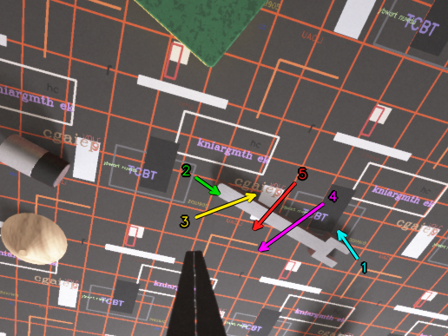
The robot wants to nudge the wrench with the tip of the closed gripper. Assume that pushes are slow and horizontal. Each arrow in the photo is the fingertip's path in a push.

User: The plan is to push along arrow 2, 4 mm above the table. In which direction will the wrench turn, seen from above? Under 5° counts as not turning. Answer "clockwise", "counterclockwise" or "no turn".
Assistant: no turn
